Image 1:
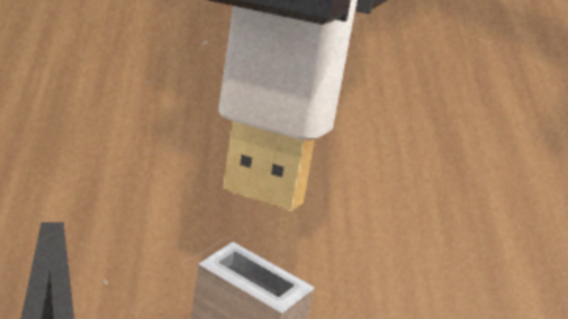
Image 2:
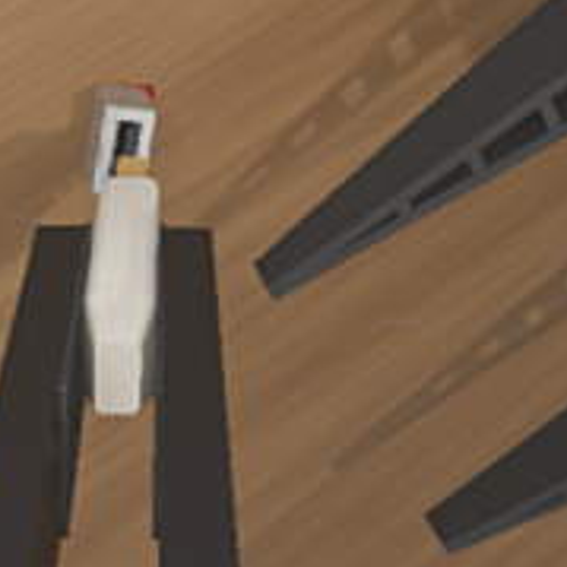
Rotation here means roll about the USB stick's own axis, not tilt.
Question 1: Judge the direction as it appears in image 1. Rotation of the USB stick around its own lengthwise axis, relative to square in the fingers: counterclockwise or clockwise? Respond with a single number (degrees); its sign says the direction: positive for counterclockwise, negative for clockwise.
0
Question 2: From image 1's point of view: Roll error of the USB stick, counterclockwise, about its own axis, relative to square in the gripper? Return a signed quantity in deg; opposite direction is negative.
0
